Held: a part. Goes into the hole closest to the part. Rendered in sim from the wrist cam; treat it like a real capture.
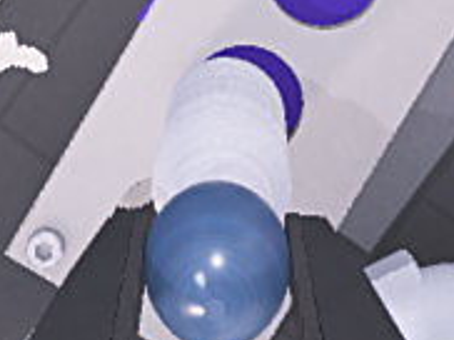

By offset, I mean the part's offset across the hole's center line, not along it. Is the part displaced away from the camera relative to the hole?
Yes
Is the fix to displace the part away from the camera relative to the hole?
No
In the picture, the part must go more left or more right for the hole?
More right
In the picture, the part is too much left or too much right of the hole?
Too much left
